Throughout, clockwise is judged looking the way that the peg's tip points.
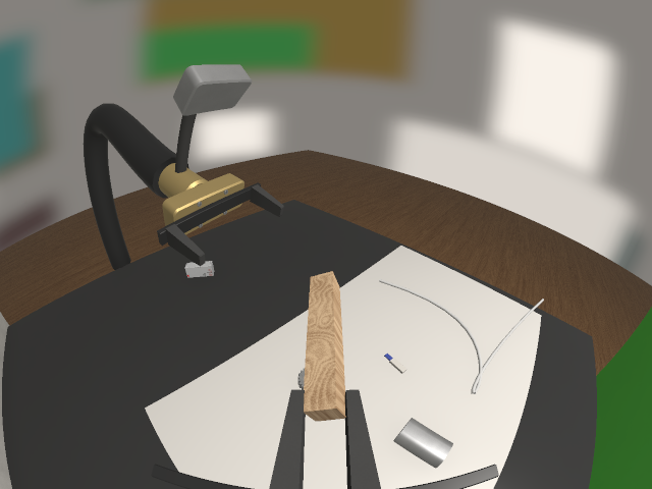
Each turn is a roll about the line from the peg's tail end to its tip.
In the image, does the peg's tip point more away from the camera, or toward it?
away
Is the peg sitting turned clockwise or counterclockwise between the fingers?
counterclockwise
